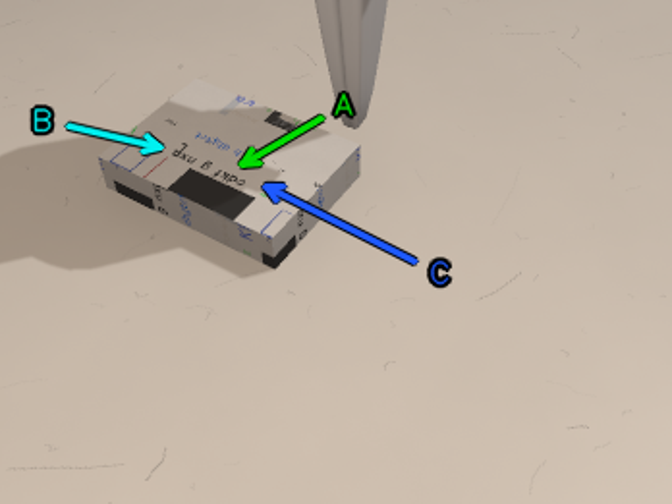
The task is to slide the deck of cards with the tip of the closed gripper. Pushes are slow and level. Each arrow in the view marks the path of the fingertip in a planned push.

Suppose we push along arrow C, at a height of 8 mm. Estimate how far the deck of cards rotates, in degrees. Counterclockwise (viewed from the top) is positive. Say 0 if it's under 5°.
0
